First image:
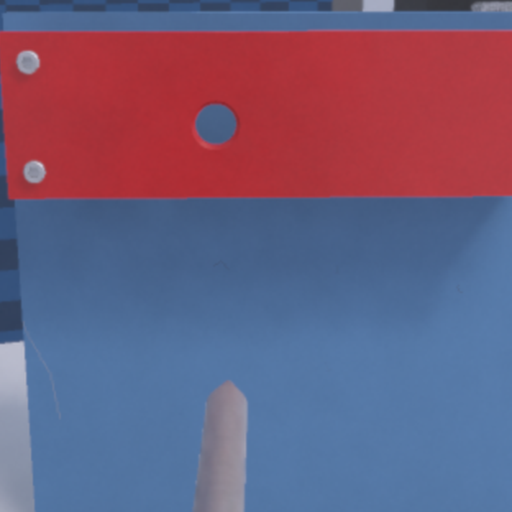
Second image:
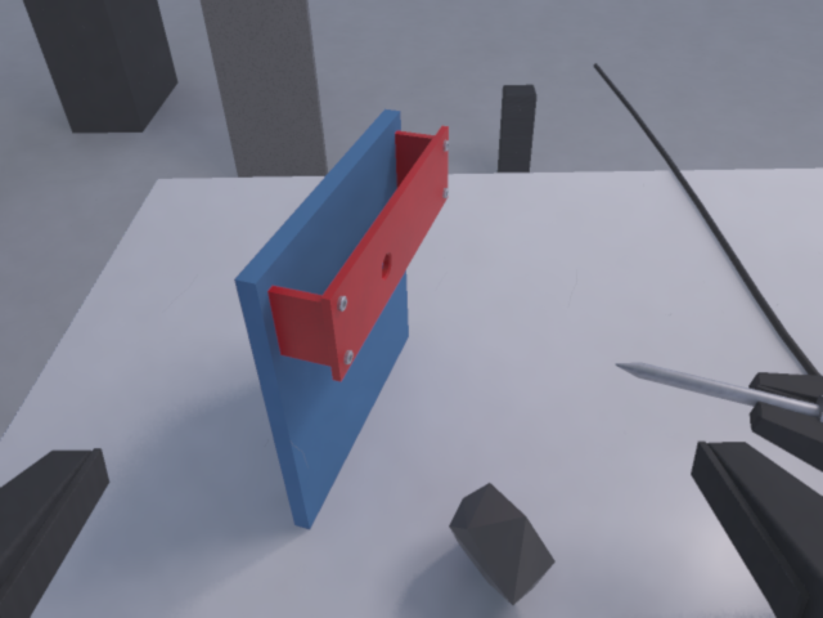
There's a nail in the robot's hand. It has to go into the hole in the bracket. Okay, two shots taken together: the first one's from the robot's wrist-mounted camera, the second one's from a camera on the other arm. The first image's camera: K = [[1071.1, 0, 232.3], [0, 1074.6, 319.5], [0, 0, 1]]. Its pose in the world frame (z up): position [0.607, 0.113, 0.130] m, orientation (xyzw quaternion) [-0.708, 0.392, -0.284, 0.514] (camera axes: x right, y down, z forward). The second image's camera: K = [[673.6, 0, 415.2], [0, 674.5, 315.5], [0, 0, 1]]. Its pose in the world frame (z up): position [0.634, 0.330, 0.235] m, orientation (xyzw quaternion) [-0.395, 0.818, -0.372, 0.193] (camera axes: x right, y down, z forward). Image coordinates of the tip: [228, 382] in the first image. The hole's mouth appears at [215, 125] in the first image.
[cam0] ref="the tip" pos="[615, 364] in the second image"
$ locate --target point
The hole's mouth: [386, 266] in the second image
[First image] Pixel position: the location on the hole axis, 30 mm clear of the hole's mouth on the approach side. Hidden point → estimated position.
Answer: [217, 149]
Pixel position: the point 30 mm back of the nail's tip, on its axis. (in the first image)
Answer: [220, 486]
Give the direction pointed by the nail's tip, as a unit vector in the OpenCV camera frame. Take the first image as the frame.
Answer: [0.03, -0.32, 0.95]
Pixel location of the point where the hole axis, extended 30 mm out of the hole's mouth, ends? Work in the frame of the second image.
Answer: [473, 282]
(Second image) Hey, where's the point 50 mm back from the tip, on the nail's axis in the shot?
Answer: [781, 404]
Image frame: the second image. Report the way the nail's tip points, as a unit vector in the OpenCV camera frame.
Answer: [-0.93, -0.23, 0.29]
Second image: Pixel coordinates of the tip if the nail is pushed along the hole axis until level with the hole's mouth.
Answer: [391, 317]
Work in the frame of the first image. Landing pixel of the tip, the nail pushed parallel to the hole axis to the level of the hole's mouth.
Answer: [221, 241]
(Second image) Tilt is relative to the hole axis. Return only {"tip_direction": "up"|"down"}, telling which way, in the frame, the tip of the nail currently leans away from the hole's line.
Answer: {"tip_direction": "up"}
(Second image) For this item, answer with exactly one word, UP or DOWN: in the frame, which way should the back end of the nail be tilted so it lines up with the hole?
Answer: UP
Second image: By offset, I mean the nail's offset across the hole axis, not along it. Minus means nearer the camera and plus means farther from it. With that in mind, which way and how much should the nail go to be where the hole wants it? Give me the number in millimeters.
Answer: -16.0 mm
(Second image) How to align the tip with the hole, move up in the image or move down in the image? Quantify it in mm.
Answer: up, 17.2 mm
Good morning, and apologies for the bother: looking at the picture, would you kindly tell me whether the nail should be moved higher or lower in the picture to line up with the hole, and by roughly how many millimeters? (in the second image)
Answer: Higher, by 17.2 mm
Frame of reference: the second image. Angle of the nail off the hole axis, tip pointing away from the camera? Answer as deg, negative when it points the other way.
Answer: 2
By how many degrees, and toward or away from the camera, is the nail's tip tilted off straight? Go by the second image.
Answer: 2 degrees, away from the camera.
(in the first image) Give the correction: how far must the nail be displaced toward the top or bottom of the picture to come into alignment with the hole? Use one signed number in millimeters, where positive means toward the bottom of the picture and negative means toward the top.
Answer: -23.4 mm
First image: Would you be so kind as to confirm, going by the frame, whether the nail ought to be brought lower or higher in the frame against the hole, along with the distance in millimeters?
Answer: Higher, 23.4 mm
